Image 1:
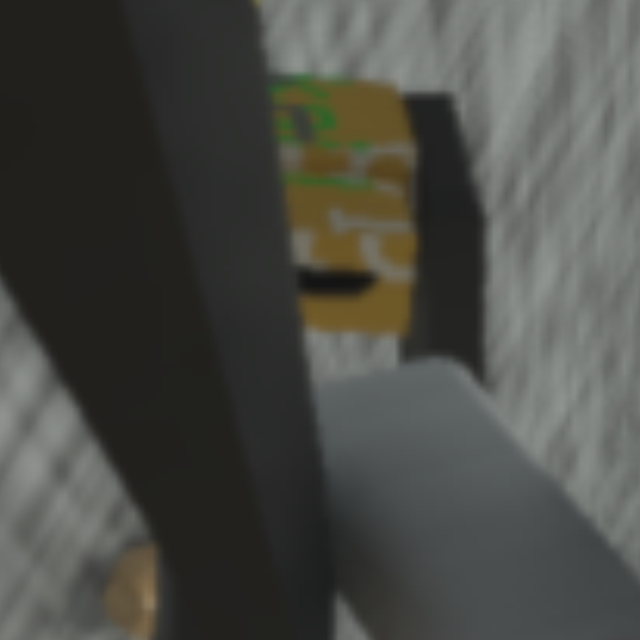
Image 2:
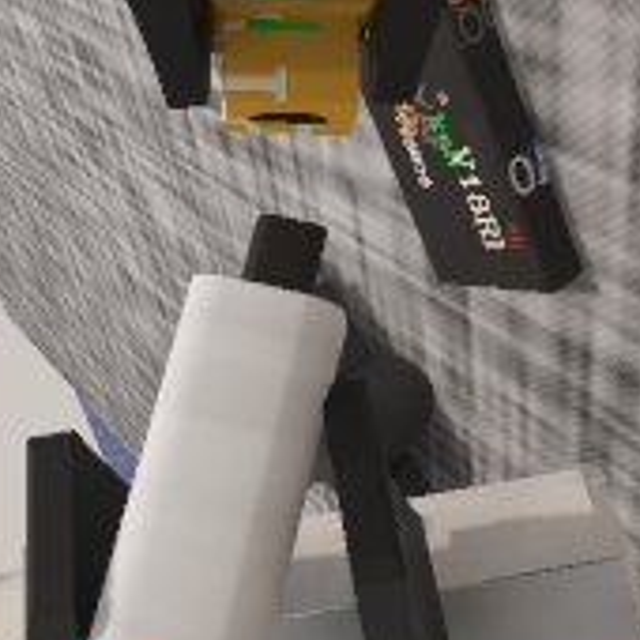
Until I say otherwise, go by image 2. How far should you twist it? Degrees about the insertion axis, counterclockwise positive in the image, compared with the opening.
-9
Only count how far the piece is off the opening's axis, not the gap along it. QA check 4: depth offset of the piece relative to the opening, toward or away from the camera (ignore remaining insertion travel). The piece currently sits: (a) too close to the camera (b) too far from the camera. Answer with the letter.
a
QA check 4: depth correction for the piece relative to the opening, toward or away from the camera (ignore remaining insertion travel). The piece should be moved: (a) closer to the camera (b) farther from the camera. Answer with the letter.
b
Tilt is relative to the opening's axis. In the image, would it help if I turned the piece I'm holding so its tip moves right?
No
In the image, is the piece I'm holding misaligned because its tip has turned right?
Yes
